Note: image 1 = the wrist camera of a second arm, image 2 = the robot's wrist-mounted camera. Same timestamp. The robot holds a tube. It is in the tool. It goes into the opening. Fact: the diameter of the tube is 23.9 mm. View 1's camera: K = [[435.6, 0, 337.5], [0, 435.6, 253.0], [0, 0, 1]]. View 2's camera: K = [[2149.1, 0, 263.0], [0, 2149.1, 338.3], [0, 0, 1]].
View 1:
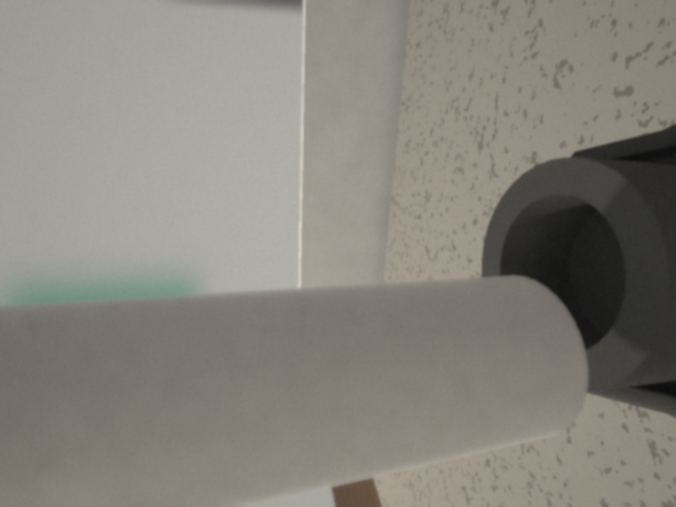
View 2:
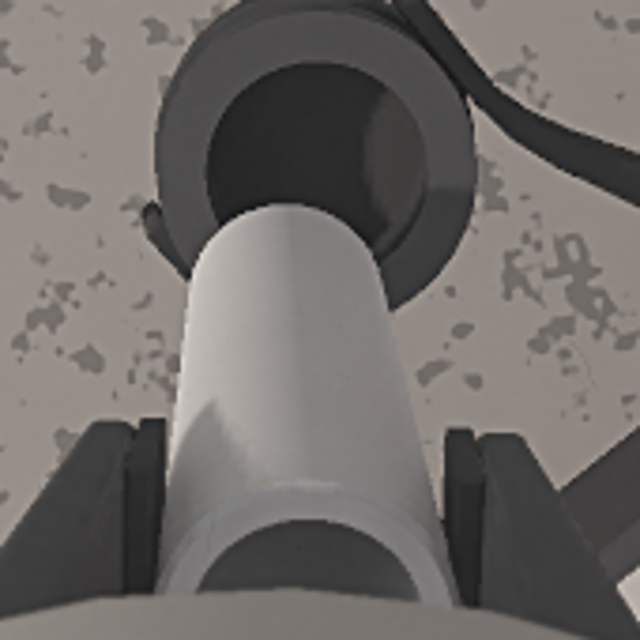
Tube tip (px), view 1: (518, 353)
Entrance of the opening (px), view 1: (552, 273)
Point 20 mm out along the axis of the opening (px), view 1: (456, 276)
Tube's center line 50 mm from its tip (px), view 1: (169, 402)
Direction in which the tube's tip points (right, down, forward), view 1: [0.94, -0.03, 0.35]
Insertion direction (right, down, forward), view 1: [0.95, -0.01, 0.31]
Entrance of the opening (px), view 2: (316, 173)
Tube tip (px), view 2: (285, 299)
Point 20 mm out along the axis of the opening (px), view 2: (319, 196)
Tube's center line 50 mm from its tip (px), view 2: (293, 420)
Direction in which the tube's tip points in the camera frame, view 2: [-0.01, -0.26, 0.97]
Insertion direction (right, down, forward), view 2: [0.01, -0.21, 0.98]
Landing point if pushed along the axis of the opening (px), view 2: (285, 277)
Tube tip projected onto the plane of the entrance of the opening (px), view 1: (591, 346)
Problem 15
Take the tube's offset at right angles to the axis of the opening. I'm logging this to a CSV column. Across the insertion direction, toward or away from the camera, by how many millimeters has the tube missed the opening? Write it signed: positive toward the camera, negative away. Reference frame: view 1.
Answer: 6.2
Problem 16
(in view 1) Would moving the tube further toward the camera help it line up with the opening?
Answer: No
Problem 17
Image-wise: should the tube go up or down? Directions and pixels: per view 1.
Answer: Up
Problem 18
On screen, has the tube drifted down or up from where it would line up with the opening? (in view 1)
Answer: Down
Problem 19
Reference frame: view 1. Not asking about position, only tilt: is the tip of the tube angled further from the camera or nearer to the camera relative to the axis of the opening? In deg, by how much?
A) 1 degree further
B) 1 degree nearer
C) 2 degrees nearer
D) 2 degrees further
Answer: D
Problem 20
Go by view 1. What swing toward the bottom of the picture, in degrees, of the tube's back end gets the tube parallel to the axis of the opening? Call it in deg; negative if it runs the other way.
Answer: -1
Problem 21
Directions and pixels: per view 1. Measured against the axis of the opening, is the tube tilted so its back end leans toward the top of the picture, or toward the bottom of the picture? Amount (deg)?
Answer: Down, 1 degree
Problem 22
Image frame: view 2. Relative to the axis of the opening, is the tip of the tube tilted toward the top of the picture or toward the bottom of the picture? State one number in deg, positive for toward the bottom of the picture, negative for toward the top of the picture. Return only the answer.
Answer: -3
